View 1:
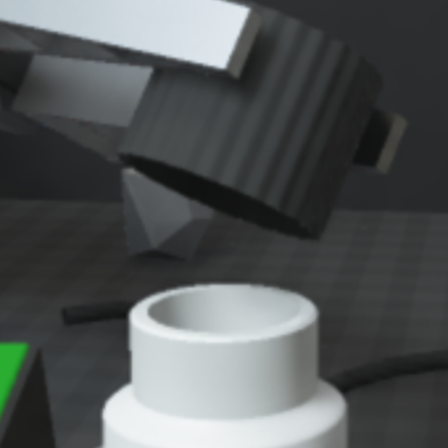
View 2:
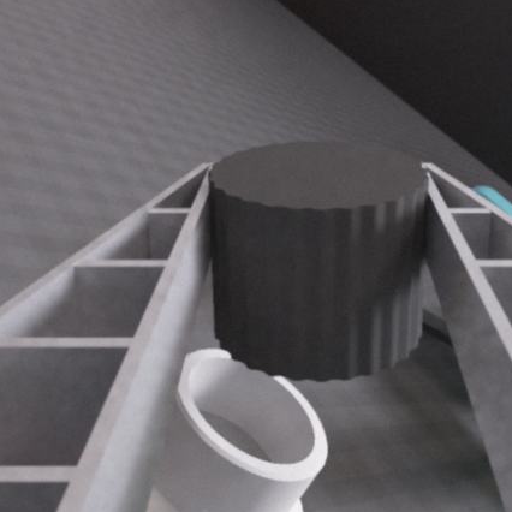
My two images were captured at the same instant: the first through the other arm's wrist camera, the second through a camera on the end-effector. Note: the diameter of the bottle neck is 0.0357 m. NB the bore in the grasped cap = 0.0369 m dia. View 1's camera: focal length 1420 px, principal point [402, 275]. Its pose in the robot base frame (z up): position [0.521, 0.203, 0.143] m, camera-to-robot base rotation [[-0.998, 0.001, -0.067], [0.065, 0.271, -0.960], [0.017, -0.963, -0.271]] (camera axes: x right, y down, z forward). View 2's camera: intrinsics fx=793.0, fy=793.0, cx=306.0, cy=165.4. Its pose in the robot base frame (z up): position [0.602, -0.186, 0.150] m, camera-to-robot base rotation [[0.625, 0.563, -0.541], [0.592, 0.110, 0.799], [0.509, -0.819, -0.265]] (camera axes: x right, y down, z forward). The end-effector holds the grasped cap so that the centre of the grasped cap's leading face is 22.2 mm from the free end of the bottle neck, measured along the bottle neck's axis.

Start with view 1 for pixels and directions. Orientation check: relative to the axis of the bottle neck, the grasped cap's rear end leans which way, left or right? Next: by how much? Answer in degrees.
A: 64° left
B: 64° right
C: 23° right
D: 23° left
C

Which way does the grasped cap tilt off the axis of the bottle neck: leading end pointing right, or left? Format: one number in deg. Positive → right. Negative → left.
-23

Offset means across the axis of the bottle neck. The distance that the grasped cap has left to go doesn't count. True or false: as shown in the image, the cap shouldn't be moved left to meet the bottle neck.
True

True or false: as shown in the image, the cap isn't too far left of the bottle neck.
False

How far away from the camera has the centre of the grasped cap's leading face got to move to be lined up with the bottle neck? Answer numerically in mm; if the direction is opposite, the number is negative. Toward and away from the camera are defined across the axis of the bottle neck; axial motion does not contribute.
2.2

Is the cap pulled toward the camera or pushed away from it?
pulled

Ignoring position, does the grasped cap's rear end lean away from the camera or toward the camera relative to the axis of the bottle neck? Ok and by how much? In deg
away, 20°

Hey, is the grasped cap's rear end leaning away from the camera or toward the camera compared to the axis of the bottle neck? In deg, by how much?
away, 20°

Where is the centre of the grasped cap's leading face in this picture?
[219, 198]

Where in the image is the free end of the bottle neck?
[224, 309]

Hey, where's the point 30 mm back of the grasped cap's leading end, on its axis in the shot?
[280, 52]

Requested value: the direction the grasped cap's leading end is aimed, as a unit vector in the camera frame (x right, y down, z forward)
[-0.37, 0.92, -0.12]

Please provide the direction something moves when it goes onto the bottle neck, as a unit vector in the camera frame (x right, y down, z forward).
[-0.02, 0.96, 0.27]

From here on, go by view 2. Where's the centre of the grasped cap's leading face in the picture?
[317, 324]

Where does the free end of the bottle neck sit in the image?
[253, 407]

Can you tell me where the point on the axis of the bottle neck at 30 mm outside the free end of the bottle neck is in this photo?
[329, 292]

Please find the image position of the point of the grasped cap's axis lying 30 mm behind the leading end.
[318, 179]

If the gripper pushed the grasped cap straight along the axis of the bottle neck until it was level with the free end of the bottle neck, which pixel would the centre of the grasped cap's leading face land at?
[261, 407]

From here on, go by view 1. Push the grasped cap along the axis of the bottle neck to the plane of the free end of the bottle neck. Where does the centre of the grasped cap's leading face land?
[221, 312]
